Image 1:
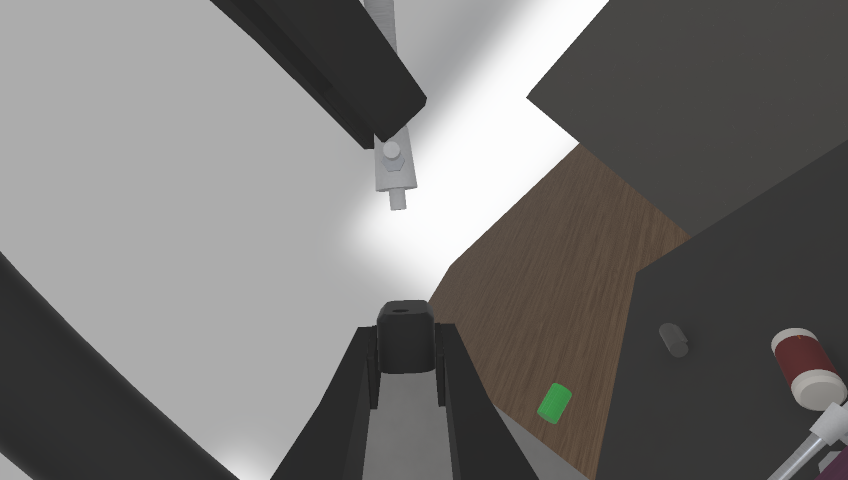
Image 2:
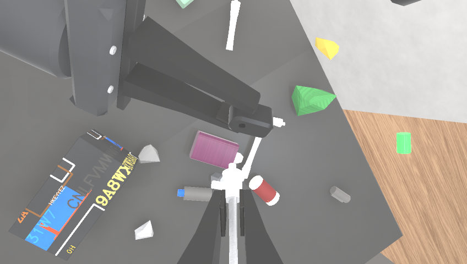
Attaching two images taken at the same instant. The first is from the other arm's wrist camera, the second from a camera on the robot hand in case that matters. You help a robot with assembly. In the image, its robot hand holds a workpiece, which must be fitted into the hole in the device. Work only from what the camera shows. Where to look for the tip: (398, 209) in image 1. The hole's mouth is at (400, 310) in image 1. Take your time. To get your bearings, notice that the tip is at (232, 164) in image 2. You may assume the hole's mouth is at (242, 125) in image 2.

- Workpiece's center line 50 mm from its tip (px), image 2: (233, 255)
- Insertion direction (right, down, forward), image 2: [0.04, -0.82, 0.57]
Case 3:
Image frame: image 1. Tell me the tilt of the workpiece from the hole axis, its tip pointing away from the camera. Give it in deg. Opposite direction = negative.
-2
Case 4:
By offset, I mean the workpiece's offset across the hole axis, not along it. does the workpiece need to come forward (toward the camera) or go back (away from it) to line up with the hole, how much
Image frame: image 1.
back, 5.0 mm
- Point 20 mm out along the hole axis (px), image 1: (397, 240)
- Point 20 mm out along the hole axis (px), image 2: (241, 152)
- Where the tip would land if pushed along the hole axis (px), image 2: (234, 124)
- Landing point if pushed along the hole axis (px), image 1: (402, 313)
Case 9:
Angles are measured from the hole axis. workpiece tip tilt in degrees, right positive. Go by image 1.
3
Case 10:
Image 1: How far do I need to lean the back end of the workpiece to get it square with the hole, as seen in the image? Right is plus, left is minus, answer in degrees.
3°
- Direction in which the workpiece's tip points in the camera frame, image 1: [0.09, 1.00, 0.01]
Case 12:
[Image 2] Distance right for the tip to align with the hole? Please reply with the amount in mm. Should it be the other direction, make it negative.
4.9
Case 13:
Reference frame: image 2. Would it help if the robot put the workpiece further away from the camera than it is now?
Yes
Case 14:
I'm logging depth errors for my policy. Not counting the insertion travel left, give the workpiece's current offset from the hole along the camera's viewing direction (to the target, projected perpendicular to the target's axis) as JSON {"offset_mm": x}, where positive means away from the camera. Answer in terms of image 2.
{"offset_mm": -1.1}
